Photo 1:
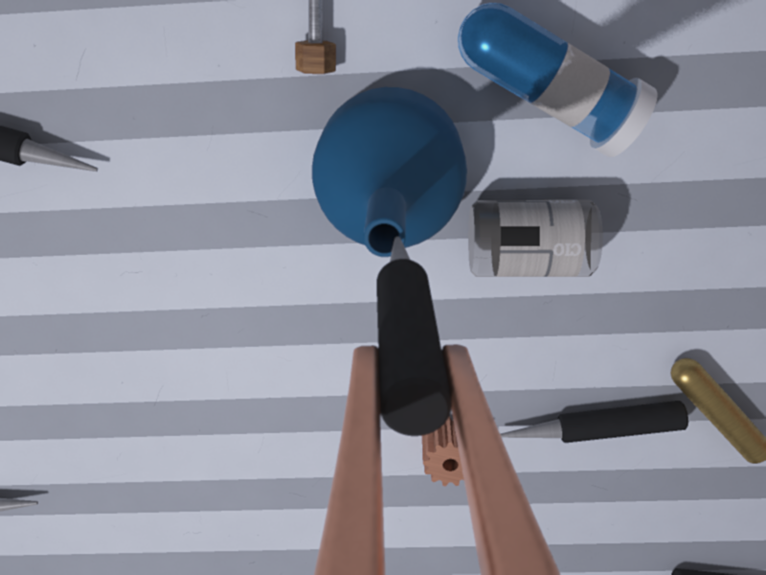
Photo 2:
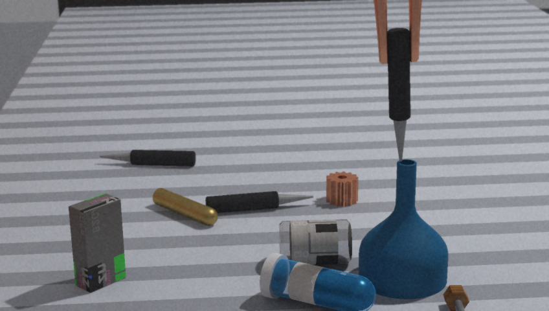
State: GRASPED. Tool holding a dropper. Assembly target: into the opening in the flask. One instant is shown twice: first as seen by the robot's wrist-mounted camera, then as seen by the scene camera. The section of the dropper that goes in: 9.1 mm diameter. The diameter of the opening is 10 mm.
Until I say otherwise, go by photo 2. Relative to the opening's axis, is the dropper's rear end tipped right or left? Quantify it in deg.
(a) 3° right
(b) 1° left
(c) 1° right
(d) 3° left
d
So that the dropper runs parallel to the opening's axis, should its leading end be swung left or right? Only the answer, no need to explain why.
Left
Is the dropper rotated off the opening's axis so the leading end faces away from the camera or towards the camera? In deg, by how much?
0°
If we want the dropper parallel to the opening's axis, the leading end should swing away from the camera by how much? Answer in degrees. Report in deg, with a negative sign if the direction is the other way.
0
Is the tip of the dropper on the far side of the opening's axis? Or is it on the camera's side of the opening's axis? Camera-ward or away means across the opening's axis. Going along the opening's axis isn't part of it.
Camera's side
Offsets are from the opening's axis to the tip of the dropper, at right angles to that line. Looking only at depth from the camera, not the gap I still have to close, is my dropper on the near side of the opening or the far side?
It's on the near side.
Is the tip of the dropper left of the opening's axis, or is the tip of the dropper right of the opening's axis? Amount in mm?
Left, 4.0 mm
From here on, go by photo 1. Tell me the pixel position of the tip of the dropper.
(397, 239)
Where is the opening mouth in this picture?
(384, 238)
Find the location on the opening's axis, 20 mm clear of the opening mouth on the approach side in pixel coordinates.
(382, 265)
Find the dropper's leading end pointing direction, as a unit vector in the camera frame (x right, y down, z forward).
[-0.02, -0.44, 0.90]
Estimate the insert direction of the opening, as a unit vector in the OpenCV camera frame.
[0.03, -0.44, 0.90]
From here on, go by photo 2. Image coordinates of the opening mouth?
(406, 162)
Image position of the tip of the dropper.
(400, 160)
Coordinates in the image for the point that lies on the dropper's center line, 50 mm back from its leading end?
(399, 87)
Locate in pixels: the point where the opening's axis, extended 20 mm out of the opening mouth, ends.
(407, 133)
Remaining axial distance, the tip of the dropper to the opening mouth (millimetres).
1.2 mm
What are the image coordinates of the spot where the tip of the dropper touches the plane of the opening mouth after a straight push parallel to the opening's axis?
(400, 162)
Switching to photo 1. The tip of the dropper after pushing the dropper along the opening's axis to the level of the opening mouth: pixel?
(397, 238)
